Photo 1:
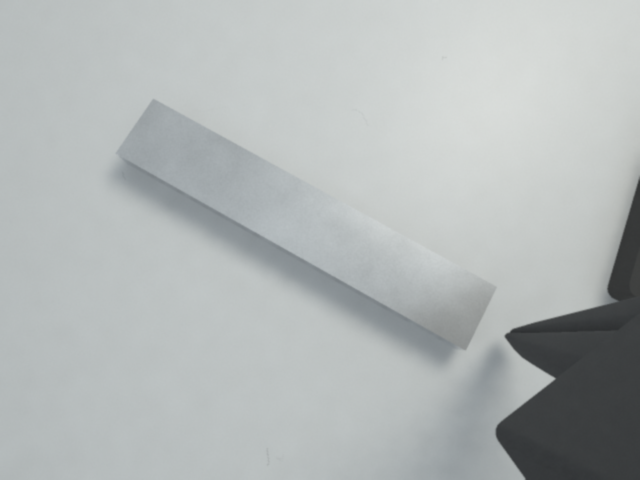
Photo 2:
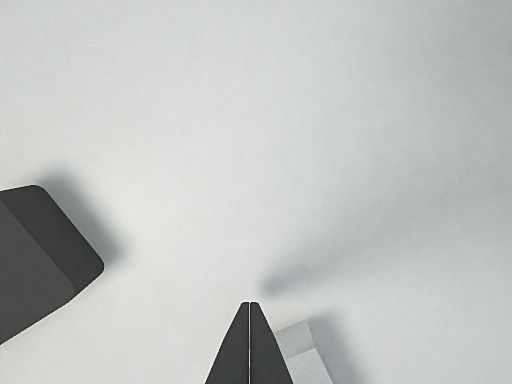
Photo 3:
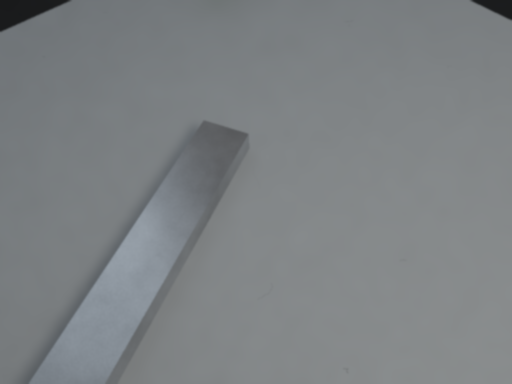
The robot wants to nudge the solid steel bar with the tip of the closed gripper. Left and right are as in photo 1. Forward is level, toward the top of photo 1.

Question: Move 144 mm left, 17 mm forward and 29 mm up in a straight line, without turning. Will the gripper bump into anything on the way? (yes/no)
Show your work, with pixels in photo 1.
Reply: Path of the gripper's tip: [513, 339] to [200, 299]
Height above the table: 9 mm to 38 mm
After 16 mm, a finger hits the solid steel bar at [474, 331].
Answer: yes
